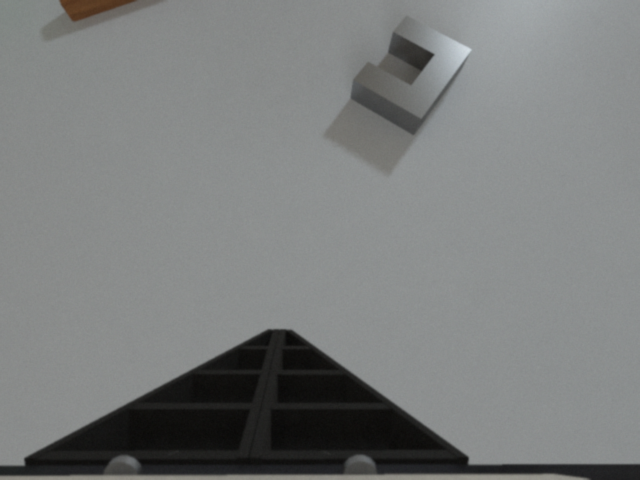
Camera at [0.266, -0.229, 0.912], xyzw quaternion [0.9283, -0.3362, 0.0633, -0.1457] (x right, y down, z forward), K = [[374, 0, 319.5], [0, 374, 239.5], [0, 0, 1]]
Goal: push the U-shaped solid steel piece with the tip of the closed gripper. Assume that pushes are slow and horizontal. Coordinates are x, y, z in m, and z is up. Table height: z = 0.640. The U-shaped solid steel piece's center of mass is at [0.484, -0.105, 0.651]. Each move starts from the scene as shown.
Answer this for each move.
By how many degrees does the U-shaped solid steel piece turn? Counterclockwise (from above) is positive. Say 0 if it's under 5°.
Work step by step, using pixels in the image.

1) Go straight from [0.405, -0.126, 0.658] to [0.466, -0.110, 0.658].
Center of mass: [415, 77]
Path: [365, 139] to [405, 86]
The line of the push goes through the center of mass.
That leaves almost no lever to turn it.
Answer: 0

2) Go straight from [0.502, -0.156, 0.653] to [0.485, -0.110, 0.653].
Center of mass: [415, 77]
Path: [473, 103] to [420, 78]
Looking along the push, its line passes 0.001 m left of the center of mass.
That leaves almost no lever to turn it.
Answer: 0

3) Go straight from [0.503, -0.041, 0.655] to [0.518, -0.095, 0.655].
Center of mass: [415, 77]
Path: [381, 17] to [435, 46]
Looking along the push, its line passes 0.036 m left of the center of mass.
Pushing on the left turns it clockwise.
Answer: -39

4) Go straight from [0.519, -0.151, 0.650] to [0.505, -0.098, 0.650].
Center of mass: [415, 77]
Path: [481, 91] to [426, 61]
Looking along the push, its line passes 0.022 m right of the center of mass.
Pushing on the right turns it counterclockwise.
Answer: 25

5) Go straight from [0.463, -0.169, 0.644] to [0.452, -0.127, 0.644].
Center of mass: [415, 77]
Path: [449, 144] to [404, 118]
Looking along the push, its line passes 0.036 m left of the center of mass.
Pushing on the left turns it clockwise.
Answer: -19
